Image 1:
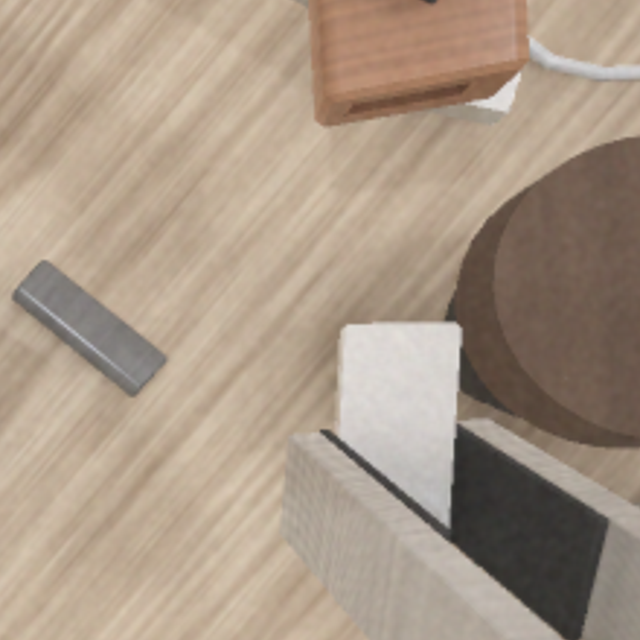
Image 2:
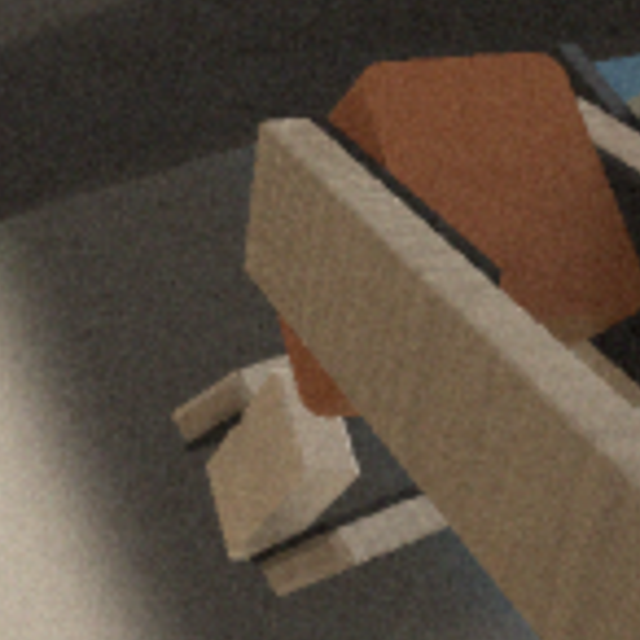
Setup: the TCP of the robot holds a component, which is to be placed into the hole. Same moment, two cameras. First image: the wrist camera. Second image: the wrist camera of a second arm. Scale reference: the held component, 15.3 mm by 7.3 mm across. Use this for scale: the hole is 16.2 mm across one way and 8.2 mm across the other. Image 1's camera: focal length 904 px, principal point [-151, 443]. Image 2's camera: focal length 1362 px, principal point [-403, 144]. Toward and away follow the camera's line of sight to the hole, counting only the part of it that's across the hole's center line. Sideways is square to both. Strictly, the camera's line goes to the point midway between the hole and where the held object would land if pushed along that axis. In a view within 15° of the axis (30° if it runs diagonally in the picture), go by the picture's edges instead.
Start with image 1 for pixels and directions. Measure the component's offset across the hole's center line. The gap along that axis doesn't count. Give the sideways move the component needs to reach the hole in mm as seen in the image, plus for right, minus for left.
+2.8 mm
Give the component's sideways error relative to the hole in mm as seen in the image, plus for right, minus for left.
-2.8 mm
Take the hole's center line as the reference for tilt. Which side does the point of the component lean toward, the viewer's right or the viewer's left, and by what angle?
The viewer's right, 5.6°
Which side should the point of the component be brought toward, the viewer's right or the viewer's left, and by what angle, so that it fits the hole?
The viewer's left, 5.6°
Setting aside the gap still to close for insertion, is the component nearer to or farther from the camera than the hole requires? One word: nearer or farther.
nearer
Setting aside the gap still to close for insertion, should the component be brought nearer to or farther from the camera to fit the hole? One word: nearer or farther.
farther
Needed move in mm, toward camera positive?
-6.9 mm
